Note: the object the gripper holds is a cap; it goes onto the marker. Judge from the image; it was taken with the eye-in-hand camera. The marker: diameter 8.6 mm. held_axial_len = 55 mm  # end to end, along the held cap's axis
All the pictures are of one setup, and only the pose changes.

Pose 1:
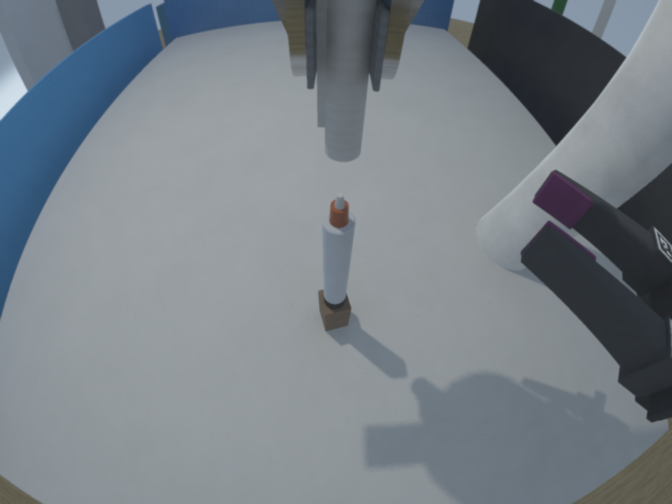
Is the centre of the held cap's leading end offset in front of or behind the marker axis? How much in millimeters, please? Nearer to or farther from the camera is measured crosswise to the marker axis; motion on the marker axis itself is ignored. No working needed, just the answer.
0.0 mm

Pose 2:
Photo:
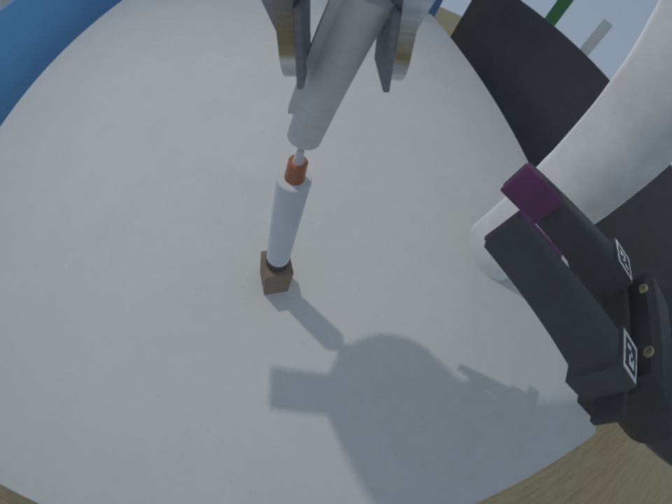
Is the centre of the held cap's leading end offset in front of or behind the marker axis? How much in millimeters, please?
in front, 0.2 mm

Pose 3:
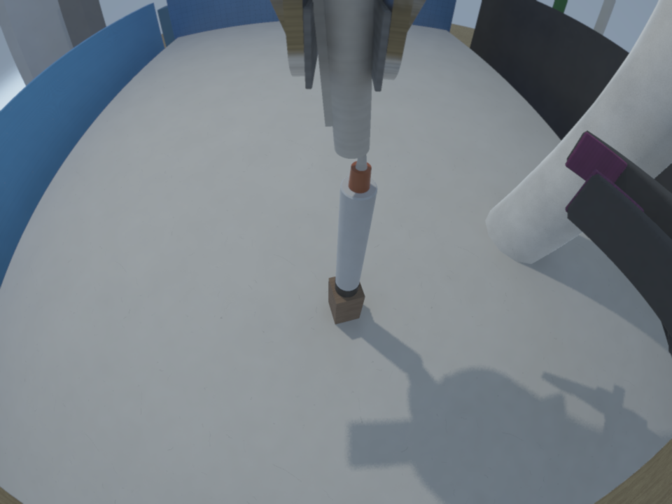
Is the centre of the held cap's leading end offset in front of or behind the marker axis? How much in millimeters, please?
in front, 1.5 mm

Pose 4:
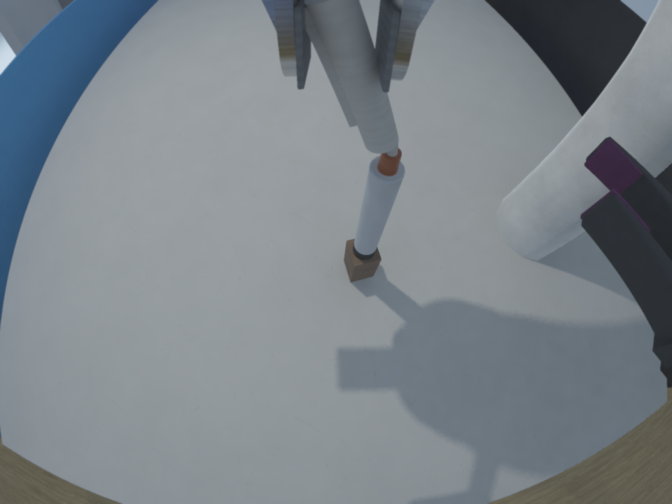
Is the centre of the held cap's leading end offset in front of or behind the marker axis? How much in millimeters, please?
in front, 3.9 mm

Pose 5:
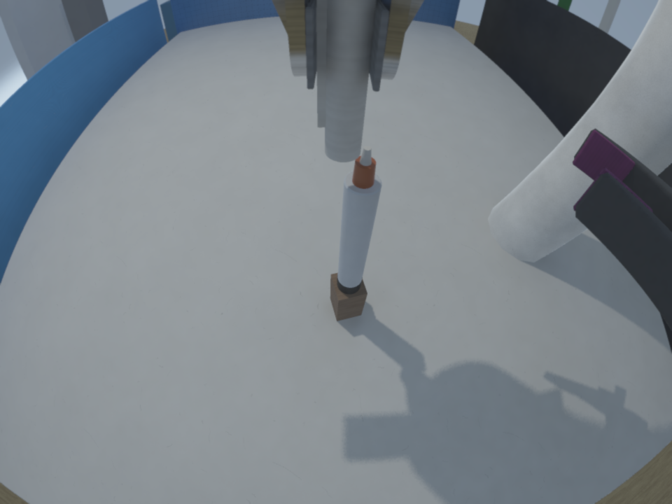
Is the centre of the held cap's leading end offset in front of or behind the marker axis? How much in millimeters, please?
in front, 3.5 mm

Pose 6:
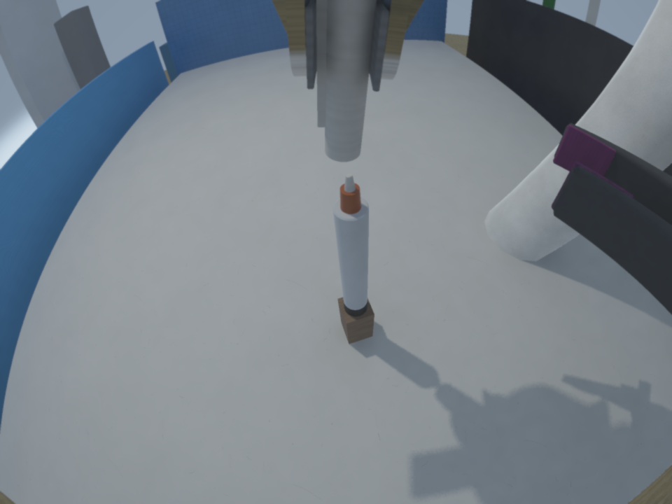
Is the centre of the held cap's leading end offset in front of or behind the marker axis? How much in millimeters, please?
in front, 1.5 mm

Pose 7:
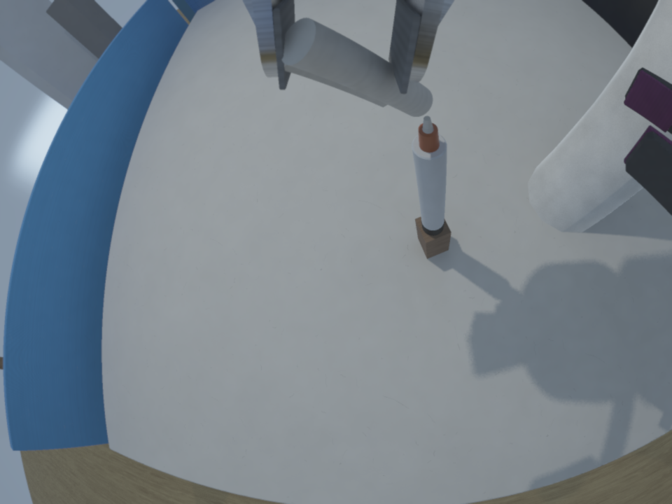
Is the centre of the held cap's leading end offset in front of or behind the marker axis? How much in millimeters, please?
behind, 2.5 mm

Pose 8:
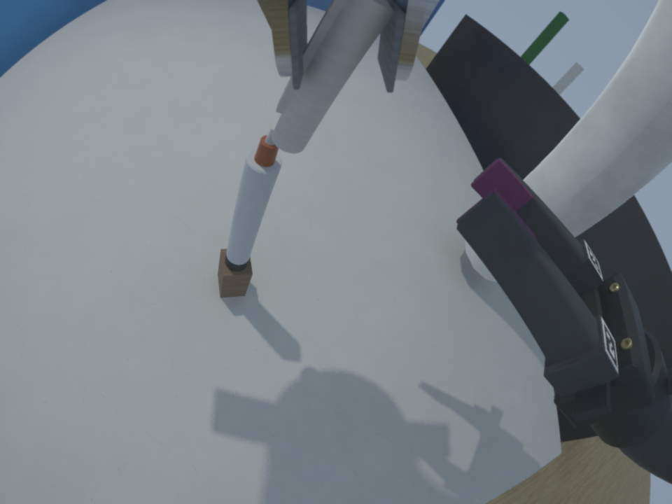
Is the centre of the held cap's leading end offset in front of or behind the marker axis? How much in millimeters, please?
in front, 8.2 mm
